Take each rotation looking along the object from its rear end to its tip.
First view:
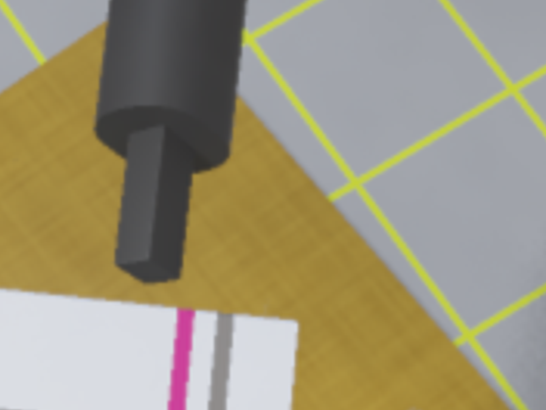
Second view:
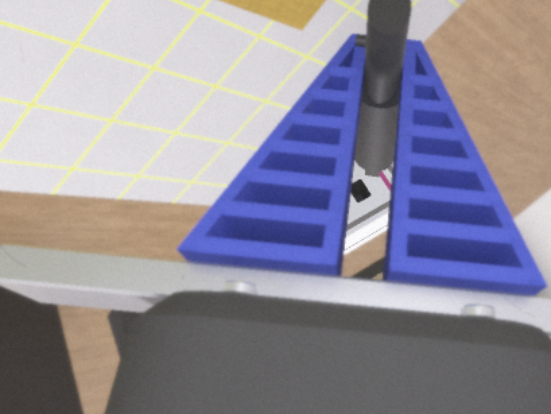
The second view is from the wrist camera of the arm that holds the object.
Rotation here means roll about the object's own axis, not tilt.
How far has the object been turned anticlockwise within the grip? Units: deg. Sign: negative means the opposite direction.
-3
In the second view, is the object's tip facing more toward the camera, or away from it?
away
